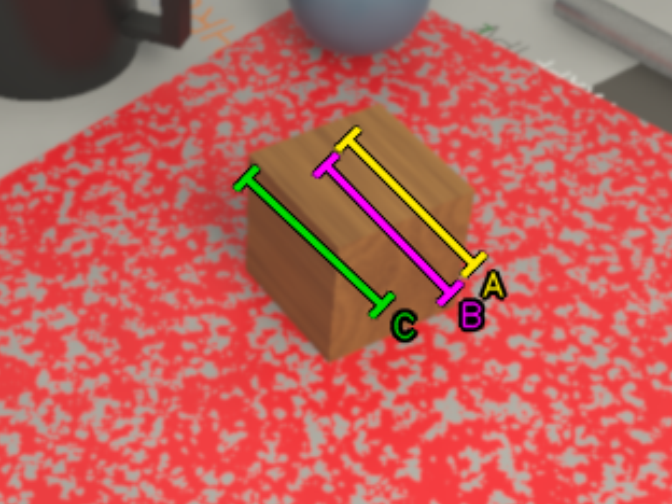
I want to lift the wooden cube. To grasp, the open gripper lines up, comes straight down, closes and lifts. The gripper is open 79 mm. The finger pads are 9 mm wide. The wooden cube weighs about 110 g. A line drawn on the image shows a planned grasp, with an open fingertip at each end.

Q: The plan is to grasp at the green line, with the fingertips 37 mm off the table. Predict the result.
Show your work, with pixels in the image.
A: Open fingertips: (246, 178) and (382, 305)
Way in: clear.
The fingers overlap it by 19 mm from their tips.
Width at the pads: 55 mm
Once gripped, the pads press on it head-on.
Weight: about 110 g
Center of mass: (354, 232), 21 mm horizontally from the middle of where it's gripped
The pads can hold that.
Answer: It's held firmly, and lifts cleanly.
